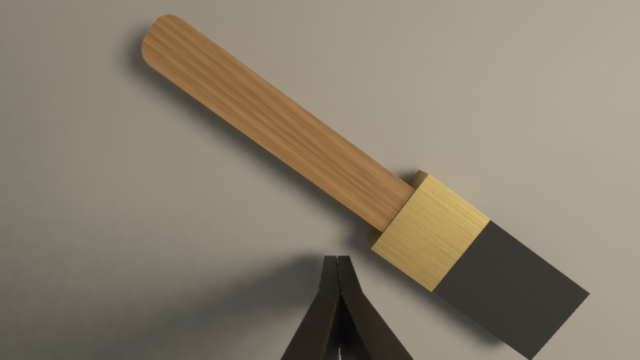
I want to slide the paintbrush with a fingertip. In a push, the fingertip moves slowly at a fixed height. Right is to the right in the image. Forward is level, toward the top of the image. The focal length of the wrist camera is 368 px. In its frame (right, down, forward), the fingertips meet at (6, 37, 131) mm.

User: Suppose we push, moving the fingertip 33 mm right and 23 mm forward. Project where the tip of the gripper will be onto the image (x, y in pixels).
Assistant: (433, 221)

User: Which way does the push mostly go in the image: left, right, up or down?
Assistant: right

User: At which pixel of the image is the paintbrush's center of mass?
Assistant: (386, 201)

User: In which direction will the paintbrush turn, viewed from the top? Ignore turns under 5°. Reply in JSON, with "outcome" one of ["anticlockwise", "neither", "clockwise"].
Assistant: {"outcome": "anticlockwise"}
